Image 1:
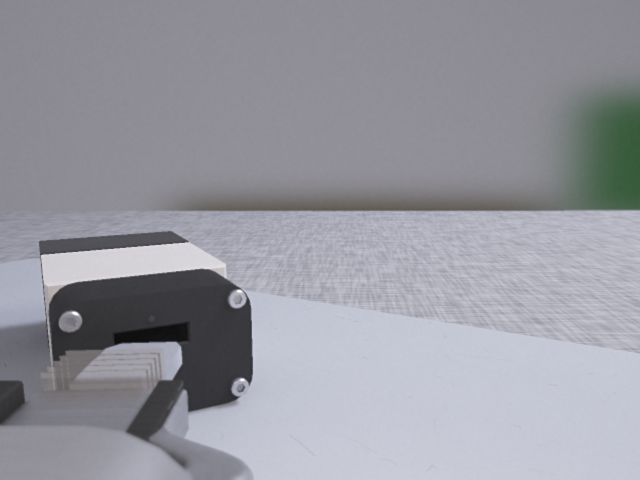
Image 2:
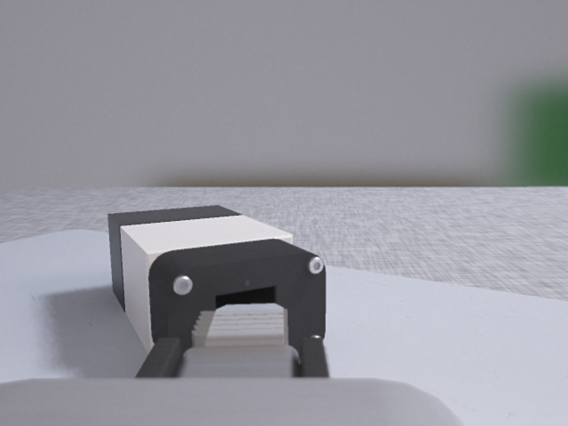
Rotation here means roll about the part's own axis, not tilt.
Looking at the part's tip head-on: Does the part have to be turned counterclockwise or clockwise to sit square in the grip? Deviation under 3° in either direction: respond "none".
none
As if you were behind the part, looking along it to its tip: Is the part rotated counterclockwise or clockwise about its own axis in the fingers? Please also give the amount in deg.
Counterclockwise, 1.6°
